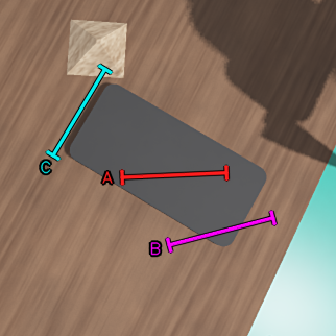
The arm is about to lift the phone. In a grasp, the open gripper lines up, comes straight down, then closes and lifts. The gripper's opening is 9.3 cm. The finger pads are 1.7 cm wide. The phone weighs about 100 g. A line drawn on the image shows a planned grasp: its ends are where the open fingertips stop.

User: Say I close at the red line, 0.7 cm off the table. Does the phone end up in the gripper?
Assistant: No
